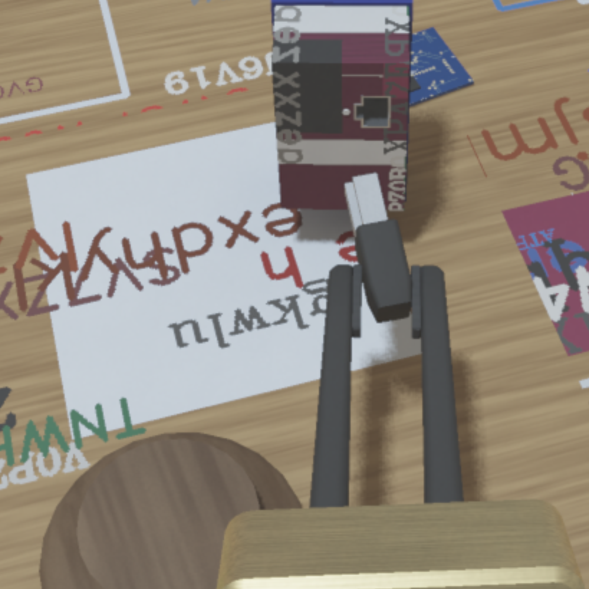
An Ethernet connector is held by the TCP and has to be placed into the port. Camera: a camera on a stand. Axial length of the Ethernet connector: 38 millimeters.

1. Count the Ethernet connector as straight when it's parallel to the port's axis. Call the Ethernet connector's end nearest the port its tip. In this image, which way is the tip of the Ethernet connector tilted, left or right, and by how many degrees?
Left, 13 degrees

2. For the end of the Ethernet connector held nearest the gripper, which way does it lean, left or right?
right

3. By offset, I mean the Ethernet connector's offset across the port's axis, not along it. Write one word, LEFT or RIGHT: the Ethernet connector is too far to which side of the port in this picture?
LEFT

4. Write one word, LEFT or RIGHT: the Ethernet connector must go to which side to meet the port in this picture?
RIGHT

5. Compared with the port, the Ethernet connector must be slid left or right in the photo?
Right

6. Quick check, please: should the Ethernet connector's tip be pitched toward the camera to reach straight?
No
